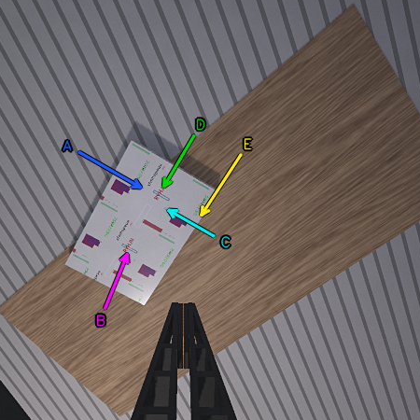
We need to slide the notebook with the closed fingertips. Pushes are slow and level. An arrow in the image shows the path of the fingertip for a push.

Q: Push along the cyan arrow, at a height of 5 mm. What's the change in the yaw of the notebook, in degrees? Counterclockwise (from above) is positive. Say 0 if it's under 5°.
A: 18

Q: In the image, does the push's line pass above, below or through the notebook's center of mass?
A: Above it

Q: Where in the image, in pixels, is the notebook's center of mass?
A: (139, 227)
